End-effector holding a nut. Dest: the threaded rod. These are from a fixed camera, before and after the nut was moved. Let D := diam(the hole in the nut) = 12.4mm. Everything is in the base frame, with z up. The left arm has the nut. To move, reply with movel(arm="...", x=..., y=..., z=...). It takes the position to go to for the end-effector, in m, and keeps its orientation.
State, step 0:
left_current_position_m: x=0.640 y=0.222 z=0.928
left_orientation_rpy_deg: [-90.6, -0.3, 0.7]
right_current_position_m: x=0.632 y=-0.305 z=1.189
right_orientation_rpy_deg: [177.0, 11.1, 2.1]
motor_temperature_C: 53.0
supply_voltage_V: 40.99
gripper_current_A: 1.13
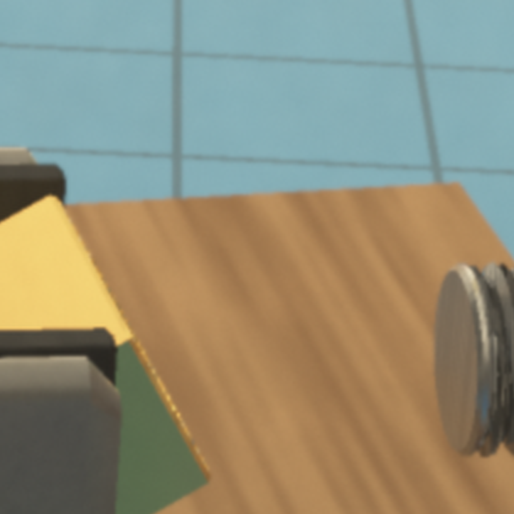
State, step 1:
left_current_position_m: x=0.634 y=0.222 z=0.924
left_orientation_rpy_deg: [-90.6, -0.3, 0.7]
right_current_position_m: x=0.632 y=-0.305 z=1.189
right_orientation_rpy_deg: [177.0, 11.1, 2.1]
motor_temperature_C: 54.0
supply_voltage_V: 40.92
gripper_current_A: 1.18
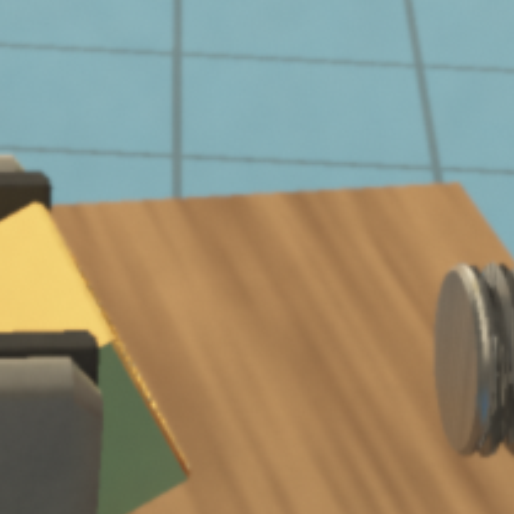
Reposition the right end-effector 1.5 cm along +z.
movel(arm="right", x=0.632, y=-0.305, z=1.204)
